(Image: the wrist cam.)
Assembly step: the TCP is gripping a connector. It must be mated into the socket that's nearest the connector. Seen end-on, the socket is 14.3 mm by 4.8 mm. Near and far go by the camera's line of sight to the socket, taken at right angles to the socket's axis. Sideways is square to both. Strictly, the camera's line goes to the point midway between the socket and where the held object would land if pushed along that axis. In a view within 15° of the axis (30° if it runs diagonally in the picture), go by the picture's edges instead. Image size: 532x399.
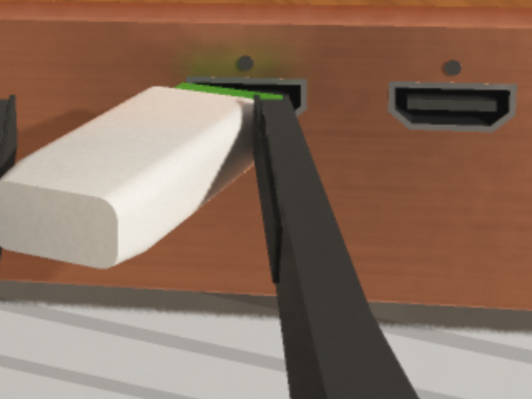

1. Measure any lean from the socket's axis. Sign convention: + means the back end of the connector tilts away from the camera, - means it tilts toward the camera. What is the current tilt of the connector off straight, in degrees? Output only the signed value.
+7
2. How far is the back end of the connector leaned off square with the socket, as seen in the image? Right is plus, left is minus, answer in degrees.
-14°
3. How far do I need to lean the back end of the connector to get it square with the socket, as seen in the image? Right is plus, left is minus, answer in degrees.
14°
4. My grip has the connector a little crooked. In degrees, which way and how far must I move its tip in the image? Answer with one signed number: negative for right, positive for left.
14°
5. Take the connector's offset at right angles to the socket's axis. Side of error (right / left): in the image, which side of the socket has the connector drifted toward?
Left
